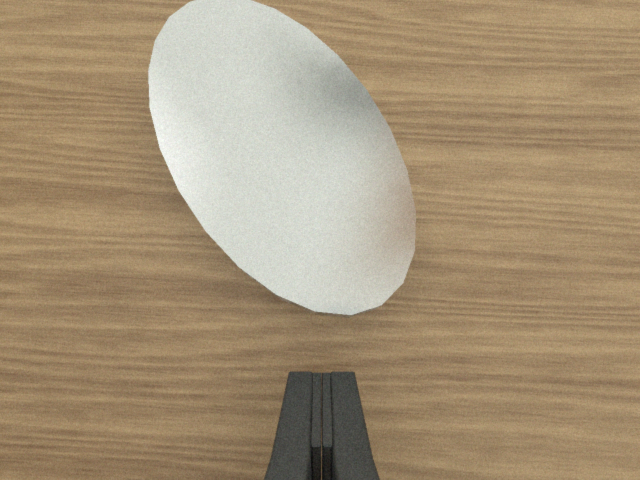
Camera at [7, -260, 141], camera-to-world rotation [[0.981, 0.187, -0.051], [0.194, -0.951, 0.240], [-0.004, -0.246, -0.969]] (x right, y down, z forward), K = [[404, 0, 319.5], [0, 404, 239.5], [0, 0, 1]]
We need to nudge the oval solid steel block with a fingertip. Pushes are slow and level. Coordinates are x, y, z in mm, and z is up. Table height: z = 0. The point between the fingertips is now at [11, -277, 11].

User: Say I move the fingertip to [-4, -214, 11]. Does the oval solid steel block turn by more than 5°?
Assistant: Yes.

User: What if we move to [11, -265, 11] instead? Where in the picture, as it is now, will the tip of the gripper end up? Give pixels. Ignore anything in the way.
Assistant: [329, 360]

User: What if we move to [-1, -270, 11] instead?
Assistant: [289, 370]

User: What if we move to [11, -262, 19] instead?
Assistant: [331, 353]

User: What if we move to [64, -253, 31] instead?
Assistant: [542, 360]

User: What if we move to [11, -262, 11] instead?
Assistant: [330, 353]
